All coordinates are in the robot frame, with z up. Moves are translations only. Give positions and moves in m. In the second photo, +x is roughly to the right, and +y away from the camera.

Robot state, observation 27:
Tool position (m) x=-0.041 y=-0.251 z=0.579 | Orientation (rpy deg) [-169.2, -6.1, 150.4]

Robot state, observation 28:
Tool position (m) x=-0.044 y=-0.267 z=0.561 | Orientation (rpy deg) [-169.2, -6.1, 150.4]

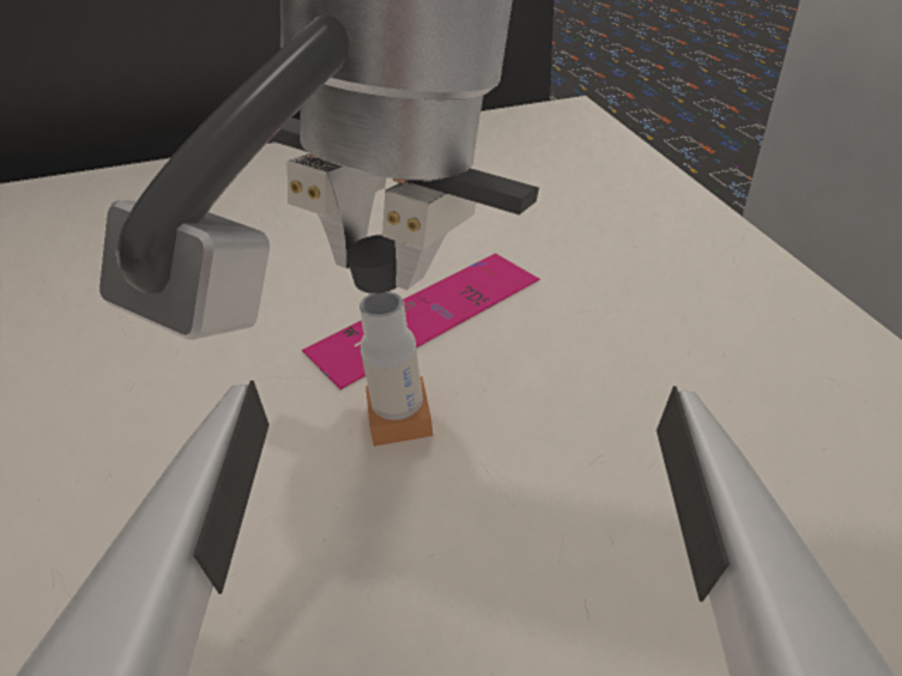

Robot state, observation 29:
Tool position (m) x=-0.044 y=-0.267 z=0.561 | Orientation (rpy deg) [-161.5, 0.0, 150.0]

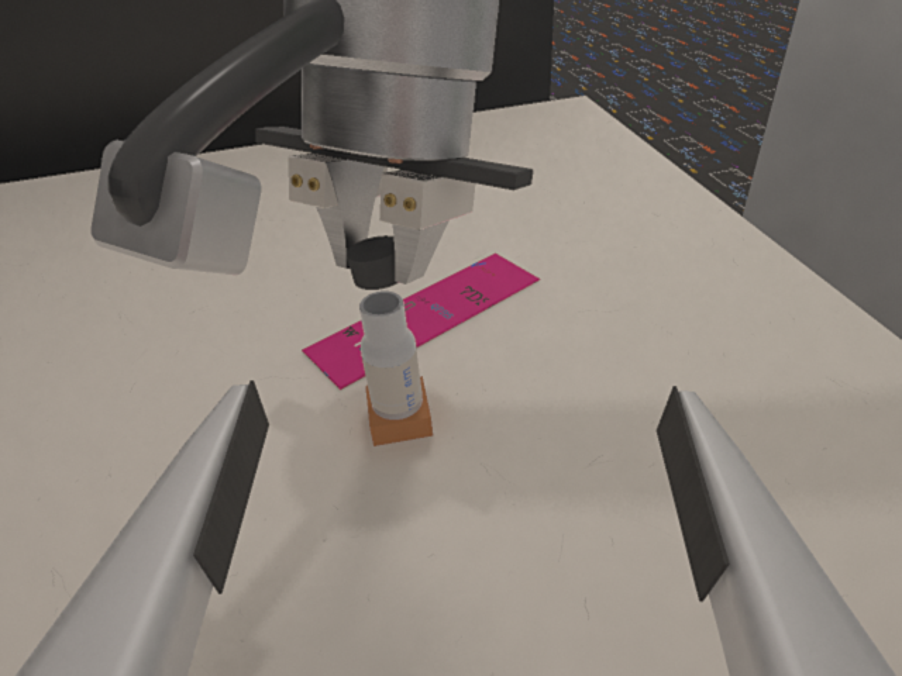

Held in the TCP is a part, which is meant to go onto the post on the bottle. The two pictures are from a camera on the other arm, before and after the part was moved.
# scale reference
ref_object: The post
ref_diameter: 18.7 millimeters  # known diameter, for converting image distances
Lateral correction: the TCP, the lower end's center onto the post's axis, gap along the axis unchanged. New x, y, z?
x=-0.046 y=-0.270 z=0.561

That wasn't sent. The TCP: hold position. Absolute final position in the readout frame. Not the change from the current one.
x=-0.044 y=-0.267 z=0.561
